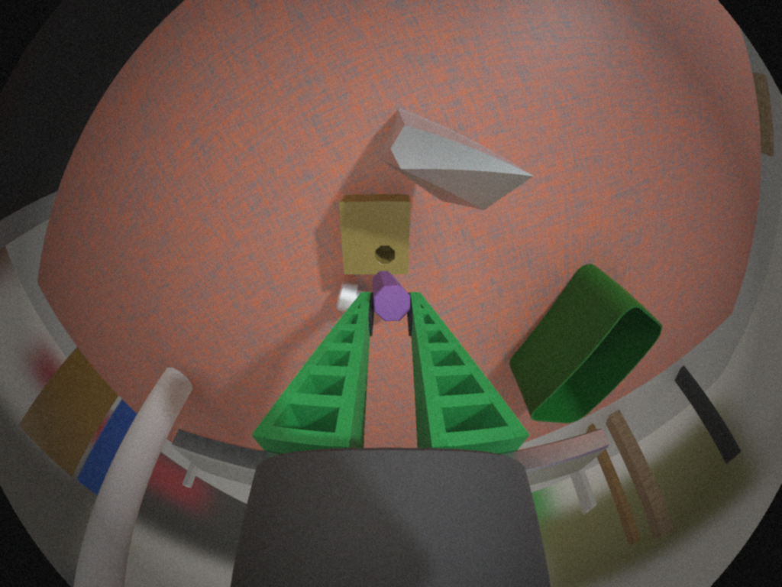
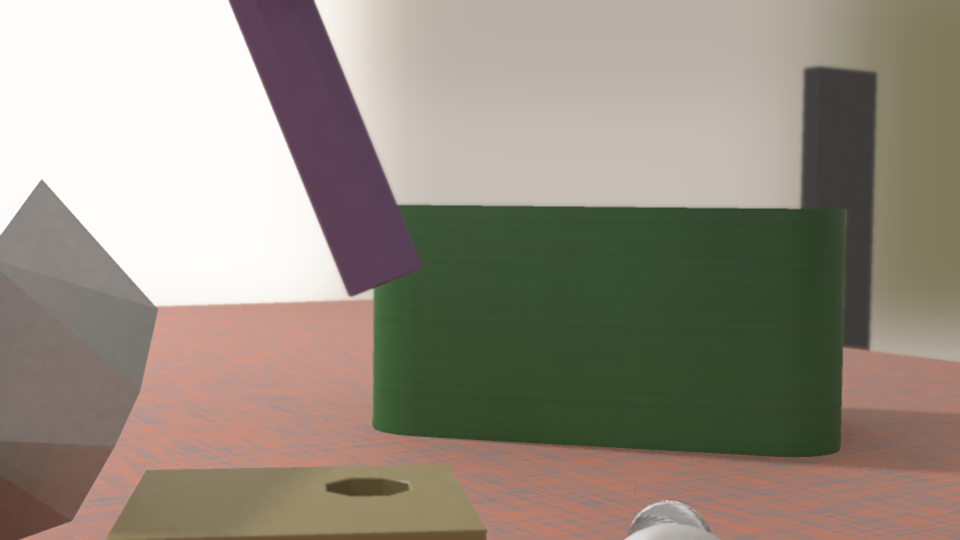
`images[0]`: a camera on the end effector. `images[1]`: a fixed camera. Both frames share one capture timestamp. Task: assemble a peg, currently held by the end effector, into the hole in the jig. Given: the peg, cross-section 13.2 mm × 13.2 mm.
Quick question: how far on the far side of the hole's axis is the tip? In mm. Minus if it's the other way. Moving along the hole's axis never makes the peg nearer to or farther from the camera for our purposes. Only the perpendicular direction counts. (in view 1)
2.7

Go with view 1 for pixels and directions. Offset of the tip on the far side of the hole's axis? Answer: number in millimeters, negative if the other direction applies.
2.7

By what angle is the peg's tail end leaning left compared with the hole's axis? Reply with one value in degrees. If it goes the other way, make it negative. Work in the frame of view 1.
-3

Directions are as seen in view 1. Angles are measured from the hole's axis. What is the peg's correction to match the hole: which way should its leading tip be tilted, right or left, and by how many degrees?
Right, 3 degrees

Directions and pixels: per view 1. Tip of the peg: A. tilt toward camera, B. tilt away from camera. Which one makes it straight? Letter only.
A
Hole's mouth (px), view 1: (384, 254)
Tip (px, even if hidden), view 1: (383, 281)
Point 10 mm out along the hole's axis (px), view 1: (384, 260)
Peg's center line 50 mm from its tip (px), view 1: (389, 296)
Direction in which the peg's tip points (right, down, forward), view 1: [-0.07, -0.15, 0.99]
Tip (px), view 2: (385, 283)
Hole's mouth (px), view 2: (368, 486)
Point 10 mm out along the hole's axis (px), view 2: (368, 427)
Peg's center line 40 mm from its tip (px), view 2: (295, 62)
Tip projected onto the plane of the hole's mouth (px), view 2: (384, 486)
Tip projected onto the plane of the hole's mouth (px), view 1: (384, 258)
